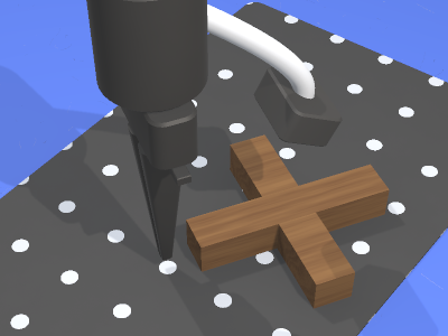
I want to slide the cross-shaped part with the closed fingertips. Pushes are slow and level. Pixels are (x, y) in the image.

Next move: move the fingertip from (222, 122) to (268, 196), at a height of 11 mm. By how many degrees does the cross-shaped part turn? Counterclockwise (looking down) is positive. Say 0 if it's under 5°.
0
